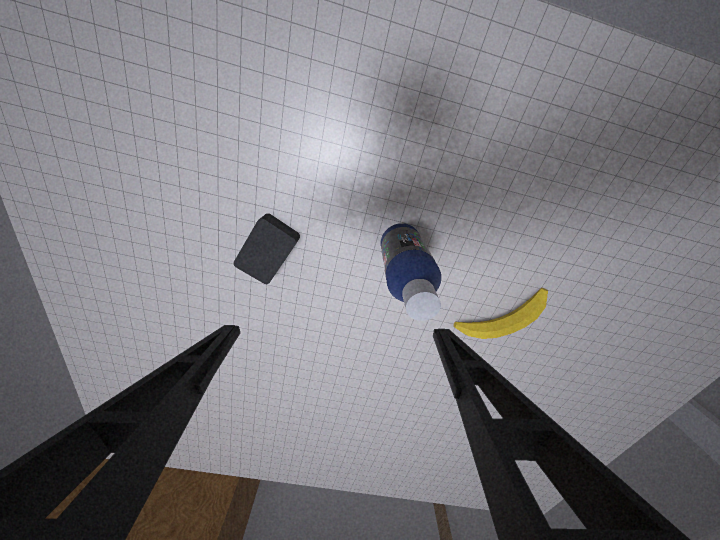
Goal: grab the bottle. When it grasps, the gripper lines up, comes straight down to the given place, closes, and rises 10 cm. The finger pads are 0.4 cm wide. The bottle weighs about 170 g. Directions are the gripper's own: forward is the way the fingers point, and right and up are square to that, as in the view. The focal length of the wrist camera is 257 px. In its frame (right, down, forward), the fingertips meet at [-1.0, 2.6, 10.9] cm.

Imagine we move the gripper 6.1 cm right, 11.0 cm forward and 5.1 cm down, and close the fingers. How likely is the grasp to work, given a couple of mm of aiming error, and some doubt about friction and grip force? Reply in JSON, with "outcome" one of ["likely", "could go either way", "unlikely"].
{"outcome": "likely"}
